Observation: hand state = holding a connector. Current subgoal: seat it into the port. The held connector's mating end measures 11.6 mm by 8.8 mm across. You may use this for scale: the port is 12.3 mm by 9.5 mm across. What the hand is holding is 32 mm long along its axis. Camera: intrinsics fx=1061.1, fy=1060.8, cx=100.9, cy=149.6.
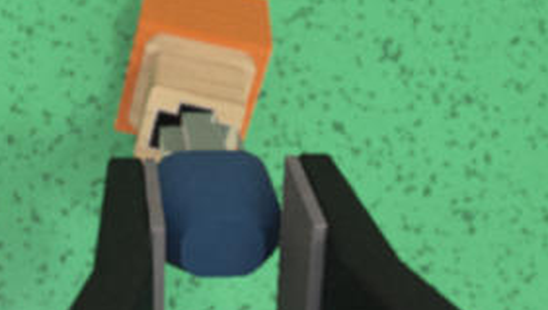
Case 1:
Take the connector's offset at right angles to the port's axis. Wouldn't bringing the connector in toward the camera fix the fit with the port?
No
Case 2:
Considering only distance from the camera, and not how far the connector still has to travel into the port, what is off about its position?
It is too close to the camera
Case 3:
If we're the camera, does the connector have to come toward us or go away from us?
away from us
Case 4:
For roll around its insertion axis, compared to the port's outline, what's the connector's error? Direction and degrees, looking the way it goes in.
Counterclockwise 13°
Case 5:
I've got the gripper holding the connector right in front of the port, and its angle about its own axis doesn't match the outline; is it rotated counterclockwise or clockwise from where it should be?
It's rotated 13° counterclockwise from where it should be.
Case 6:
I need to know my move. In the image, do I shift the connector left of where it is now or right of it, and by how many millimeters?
Left of it, 1.7 mm
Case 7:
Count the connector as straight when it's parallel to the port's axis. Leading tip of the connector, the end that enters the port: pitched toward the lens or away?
Away
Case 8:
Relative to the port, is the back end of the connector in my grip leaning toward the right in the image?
Yes
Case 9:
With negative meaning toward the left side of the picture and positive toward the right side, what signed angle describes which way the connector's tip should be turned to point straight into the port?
+6°
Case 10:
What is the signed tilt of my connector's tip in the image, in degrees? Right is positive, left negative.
-6°
